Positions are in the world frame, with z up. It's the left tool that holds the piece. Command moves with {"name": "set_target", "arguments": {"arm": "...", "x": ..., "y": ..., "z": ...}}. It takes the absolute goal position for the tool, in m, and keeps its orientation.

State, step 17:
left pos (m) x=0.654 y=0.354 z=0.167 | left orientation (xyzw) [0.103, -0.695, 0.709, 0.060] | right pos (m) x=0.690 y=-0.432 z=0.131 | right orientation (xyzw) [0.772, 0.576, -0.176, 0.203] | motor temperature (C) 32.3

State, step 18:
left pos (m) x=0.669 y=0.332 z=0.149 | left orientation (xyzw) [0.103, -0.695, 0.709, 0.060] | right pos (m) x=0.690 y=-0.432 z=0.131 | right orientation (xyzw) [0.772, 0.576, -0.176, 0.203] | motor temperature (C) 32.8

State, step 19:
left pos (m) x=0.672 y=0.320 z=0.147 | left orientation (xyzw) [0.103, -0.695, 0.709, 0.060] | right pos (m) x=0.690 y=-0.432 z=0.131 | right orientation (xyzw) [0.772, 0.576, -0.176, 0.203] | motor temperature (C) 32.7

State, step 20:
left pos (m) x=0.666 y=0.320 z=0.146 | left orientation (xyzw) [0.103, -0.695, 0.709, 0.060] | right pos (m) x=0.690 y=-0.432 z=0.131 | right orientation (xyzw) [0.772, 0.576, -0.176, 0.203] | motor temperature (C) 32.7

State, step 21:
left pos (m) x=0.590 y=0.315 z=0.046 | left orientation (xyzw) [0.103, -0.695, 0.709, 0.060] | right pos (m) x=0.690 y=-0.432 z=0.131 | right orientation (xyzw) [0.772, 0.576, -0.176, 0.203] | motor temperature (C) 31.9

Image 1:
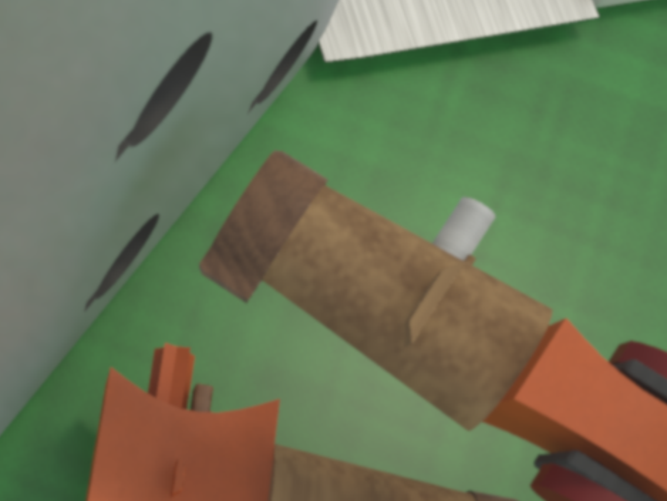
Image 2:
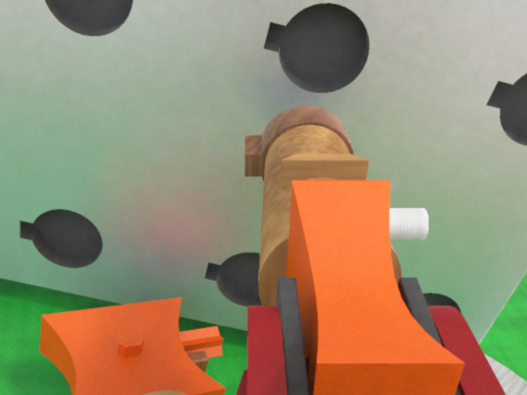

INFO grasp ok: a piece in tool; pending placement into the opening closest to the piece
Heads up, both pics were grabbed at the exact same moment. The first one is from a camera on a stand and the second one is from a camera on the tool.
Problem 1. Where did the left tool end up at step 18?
x=0.669 y=0.332 z=0.149

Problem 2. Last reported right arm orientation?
[0.772, 0.576, -0.176, 0.203]

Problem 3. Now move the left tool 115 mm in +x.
{"name": "set_target", "arguments": {"arm": "left", "x": 0.705, "y": 0.315, "z": 0.046}}
